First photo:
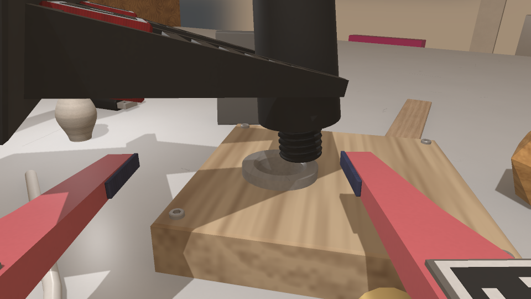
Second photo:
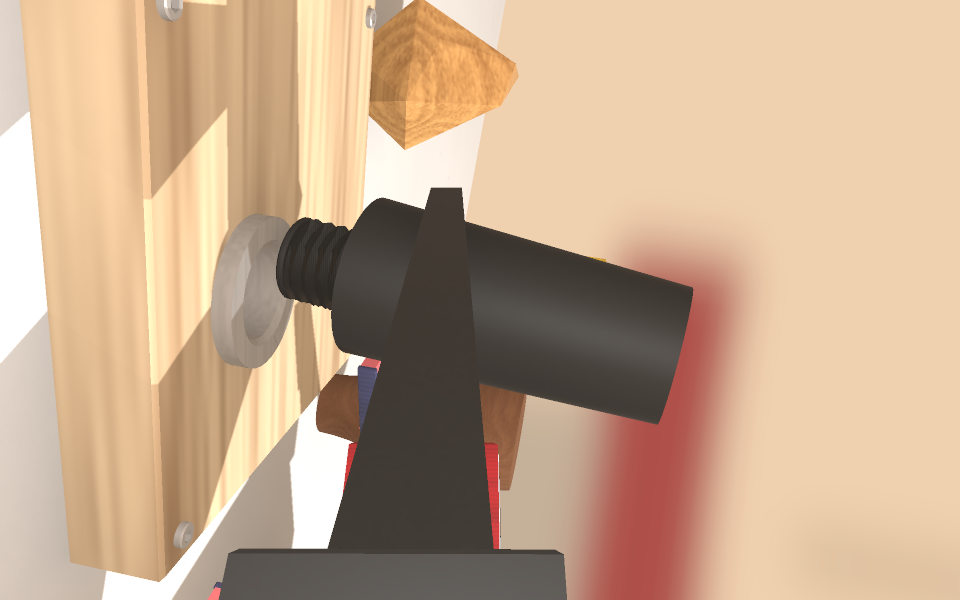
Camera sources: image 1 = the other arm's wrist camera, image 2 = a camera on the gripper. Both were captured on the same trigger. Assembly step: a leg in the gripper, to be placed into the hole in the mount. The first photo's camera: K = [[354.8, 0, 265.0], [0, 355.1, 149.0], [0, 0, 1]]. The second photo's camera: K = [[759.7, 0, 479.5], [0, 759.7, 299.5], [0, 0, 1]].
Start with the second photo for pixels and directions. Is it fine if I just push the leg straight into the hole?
Not yet. Tilt the leg's rear end 5 degrees toward the top of the picture and 5 degrees away from the viewer, pivoting on its leading end. Move the leg 0.7 cm toward the bottom of the picture and 0.5 cm toward the viewer. Then guide it straight in.

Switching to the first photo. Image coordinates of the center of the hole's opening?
(280, 163)

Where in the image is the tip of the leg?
(300, 154)

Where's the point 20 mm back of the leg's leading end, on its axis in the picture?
(298, 101)

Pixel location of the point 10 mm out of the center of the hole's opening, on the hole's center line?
(281, 137)

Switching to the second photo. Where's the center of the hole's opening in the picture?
(267, 292)

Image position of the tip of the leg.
(296, 257)

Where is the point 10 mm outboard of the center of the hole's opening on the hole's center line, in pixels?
(320, 301)

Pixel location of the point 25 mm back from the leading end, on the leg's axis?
(422, 290)

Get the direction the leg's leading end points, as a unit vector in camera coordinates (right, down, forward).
[-0.95, -0.25, 0.20]

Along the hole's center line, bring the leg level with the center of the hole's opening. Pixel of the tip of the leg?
(283, 255)

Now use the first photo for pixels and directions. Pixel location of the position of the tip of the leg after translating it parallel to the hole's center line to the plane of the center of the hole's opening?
(300, 160)

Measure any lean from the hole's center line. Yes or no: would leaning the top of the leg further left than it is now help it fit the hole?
no
